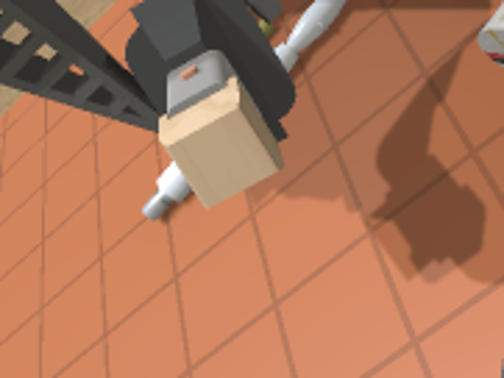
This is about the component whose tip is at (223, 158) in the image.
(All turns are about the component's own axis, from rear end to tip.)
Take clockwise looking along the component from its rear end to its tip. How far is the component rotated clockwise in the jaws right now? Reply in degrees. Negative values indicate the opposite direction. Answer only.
-16
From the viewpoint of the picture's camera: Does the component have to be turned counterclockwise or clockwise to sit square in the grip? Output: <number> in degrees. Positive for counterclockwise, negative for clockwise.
16
